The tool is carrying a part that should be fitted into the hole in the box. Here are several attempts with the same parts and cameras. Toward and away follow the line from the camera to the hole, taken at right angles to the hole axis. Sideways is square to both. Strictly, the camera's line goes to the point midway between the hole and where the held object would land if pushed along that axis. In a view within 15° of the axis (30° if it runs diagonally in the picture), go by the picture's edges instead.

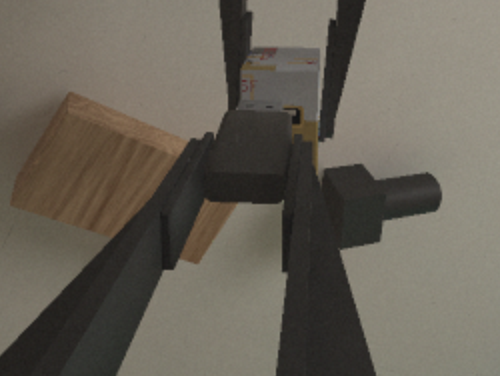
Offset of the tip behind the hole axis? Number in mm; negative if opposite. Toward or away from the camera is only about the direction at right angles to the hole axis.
-1.1
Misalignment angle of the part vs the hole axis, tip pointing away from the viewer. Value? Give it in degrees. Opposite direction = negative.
+1
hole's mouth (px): (278, 116)

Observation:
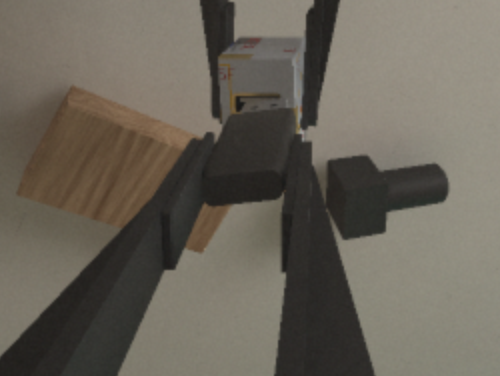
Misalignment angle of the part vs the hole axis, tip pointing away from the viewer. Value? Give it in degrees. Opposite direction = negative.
+2
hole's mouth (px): (256, 104)
